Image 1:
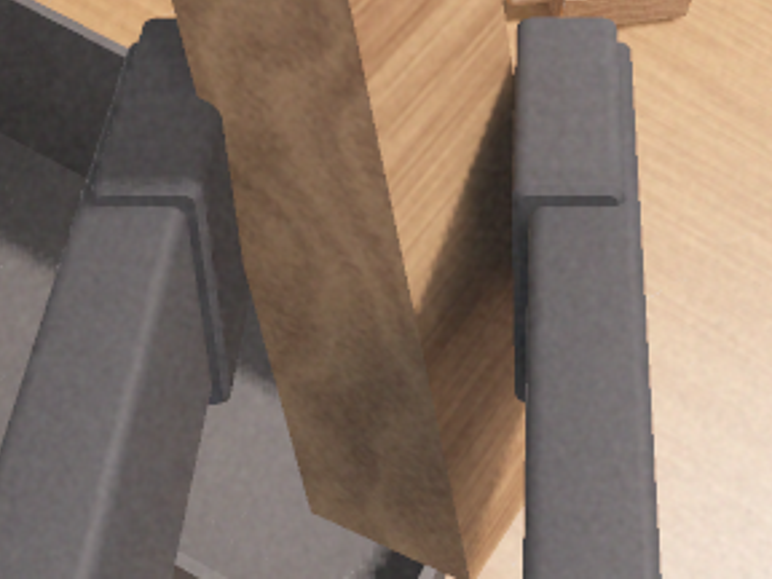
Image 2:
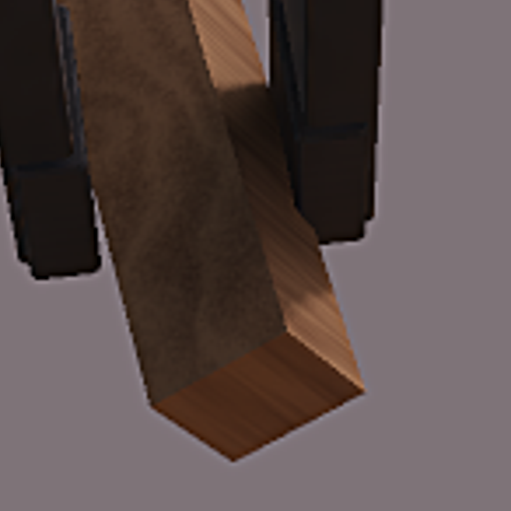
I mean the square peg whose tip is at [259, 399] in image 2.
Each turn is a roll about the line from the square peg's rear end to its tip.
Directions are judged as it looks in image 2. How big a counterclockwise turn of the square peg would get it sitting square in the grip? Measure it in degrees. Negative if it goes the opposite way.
-30
